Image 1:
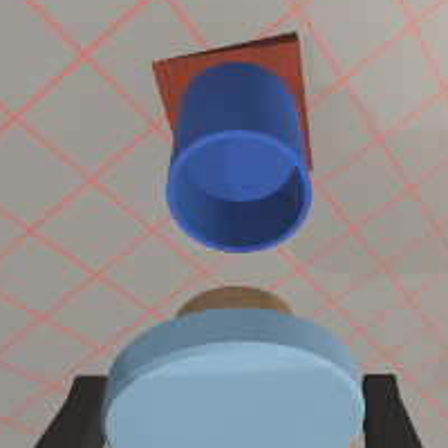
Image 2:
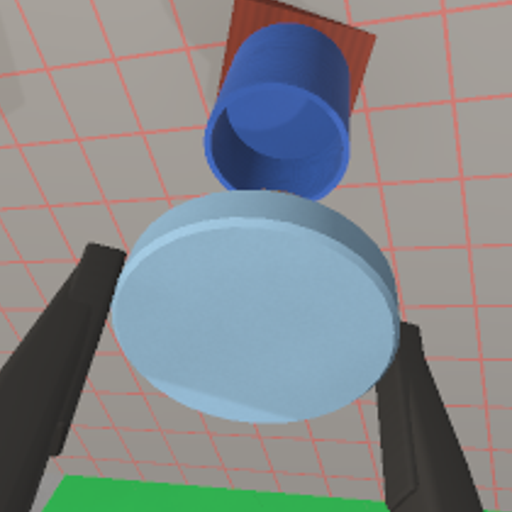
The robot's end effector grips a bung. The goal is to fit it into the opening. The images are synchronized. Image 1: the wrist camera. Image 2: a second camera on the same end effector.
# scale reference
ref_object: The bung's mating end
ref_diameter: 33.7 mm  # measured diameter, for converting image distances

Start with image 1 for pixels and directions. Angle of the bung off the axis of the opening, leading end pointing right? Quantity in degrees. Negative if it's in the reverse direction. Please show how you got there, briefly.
Leading end at (235, 329)
20 mm back along its center line: (236, 410)
If it were straight, that would be at (235, 409)
The difference has a component of 0.9 px right
At about 5.42 px/mm, that's 0.9 / 5.42 = 0.2 mm
Its rear end leans asin(0.2 / 20) = 1° that way, so its leading end points left
Answer: -1

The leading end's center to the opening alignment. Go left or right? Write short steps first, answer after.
Leading end at (235, 329), opening at (240, 197)
Gap along the axis ≈ 42.5 mm
Pushed straight in, it lands at (234, 213)
Its miss has a component of 5.5 px left
Scale that way ≈ 3.79 px/mm
Offset = 5.5 / 3.79 = 1.5 mm
Answer: right

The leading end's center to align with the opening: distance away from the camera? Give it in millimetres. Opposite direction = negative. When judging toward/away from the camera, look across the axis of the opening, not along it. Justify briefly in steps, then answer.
Image 1: leading end at (235, 329), opening at (240, 197)
Image 2: leading end at (271, 243), opening at (277, 150)
Let g be the gap along the axis, d the offset away from image 1's camera, and s the offset to the right in image 1
s ≈ -1.4 mm
In image 1 it looks 27.8 mm out along the axis: 0.55 g + 0.83 d + 0.01 s = 27.8
In image 2 it looks 18.2 mm out along the axis: 0.52 g - 0.83 d - 0.19 s = 18.2
Solving: g = 42.8 mm, d = 5.2 mm
Answer: -5.2

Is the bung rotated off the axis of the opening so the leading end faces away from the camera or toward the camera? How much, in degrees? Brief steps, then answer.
Leading end at (235, 329)
20 mm back along its center line: (236, 410)
If it were straight, that would be at (235, 409)
The difference has a component of 1.1 px away from the camera
At about 3.12 px/mm, that's 1.1 / 3.12 = 0.4 mm
Its rear end leans asin(0.4 / 20) = 1° that way, so its leading end points toward the camera
Answer: 1 deg toward

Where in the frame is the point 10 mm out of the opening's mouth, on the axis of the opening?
(240, 219)

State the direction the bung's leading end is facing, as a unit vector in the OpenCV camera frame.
[-0.11, -0.69, 0.71]

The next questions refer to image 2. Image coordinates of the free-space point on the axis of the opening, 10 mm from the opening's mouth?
(272, 171)

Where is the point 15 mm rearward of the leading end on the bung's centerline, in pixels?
(262, 297)

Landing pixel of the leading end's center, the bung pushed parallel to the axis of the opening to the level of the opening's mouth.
(289, 137)

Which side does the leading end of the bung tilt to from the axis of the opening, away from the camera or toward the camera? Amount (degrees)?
1 deg away
